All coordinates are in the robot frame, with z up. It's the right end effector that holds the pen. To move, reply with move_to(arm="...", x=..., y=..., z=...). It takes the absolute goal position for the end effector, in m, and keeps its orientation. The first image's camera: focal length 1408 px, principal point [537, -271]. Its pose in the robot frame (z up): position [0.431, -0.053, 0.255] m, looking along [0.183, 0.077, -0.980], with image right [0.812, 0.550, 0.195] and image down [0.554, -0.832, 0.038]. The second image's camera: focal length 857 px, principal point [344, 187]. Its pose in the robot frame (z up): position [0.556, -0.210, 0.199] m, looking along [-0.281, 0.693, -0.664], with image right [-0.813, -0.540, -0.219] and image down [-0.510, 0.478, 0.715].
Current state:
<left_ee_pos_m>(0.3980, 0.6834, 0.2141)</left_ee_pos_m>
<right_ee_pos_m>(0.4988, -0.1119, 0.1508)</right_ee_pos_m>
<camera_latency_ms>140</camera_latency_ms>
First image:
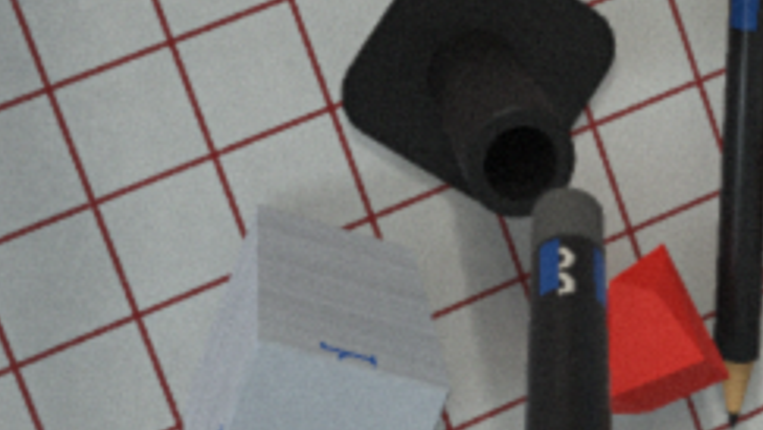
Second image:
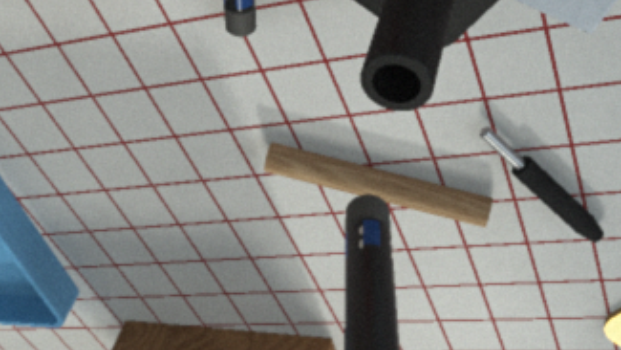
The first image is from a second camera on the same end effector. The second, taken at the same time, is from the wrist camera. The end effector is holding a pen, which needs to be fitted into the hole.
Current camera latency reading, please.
140 ms
